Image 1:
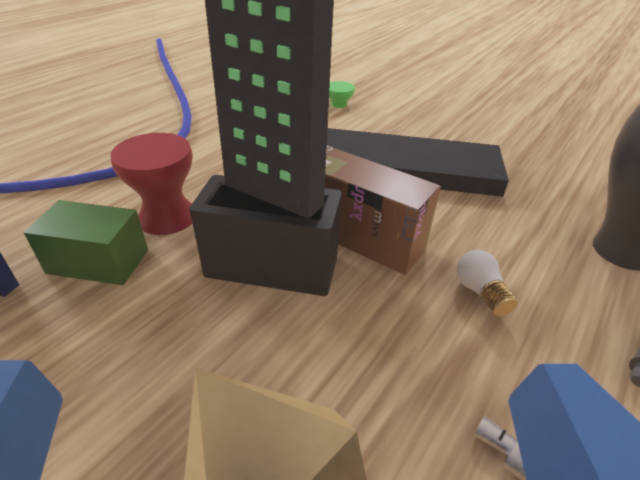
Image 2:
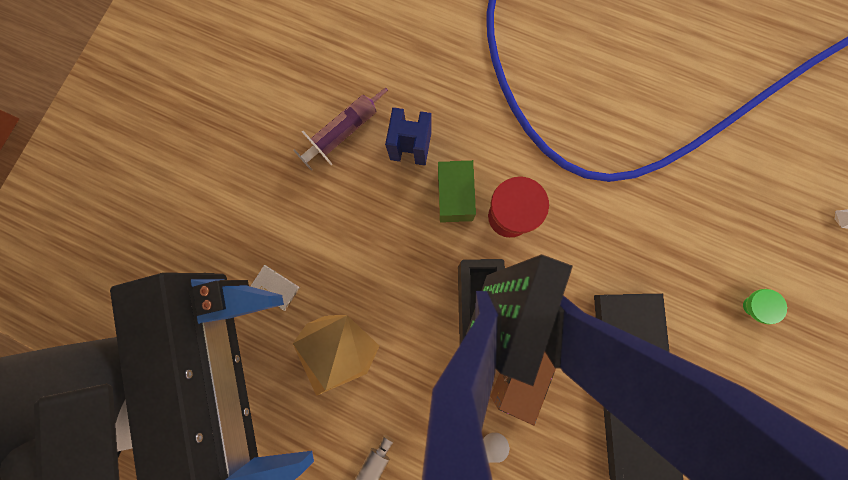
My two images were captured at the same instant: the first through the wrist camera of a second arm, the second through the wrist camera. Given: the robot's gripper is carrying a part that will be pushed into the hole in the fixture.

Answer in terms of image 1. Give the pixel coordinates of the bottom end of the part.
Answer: (273, 195)

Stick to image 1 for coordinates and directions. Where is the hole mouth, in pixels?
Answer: (267, 199)

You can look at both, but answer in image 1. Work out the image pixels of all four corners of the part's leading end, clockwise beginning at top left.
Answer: (225, 185), (242, 174), (323, 205), (308, 219)

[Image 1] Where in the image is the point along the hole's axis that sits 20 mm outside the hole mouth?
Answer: (265, 161)

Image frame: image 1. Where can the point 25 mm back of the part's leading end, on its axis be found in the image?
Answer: (271, 144)

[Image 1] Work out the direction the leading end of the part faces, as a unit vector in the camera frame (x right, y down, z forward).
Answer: [-0.04, 0.78, 0.62]

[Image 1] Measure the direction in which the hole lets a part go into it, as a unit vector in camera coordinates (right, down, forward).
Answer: [-0.02, 0.76, 0.65]

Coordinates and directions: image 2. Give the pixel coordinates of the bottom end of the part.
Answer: (483, 310)

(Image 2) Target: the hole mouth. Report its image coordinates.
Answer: (484, 305)

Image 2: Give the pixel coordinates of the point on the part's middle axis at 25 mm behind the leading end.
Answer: (489, 311)

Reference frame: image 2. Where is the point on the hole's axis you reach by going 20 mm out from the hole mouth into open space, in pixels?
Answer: (487, 306)

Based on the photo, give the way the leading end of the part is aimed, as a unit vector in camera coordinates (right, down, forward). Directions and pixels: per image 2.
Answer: [0.01, 0.14, 0.99]

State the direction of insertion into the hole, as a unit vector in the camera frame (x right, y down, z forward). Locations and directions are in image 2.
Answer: [0.05, 0.14, 0.99]

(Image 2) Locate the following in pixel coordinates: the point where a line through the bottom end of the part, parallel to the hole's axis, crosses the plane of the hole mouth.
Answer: (483, 310)

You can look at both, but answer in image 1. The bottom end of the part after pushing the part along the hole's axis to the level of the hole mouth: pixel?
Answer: (273, 201)

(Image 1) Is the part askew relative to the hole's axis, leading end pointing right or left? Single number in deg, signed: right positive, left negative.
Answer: -1

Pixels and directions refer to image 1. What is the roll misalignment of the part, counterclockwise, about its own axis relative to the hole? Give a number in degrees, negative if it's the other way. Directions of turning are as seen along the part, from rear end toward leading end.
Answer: -21

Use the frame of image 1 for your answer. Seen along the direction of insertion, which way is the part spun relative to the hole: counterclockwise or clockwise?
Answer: It's spun clockwise.

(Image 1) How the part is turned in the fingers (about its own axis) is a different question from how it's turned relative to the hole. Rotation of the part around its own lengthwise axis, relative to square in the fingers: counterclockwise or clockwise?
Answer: Clockwise

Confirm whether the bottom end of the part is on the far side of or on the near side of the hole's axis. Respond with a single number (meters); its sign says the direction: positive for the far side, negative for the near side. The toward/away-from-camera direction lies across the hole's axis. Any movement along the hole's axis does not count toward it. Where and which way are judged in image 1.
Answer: -0.001

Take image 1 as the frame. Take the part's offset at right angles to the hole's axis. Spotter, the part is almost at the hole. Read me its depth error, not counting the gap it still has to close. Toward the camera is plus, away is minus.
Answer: +1 mm

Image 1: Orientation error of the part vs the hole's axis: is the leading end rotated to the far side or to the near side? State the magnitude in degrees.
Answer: Near side, 2°

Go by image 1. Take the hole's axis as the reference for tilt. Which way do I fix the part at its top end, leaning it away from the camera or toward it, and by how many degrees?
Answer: Toward the camera, 2°
